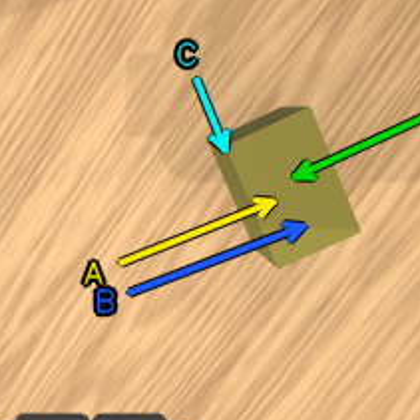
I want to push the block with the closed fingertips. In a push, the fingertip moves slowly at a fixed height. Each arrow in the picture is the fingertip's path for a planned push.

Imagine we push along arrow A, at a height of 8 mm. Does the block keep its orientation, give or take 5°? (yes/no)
no
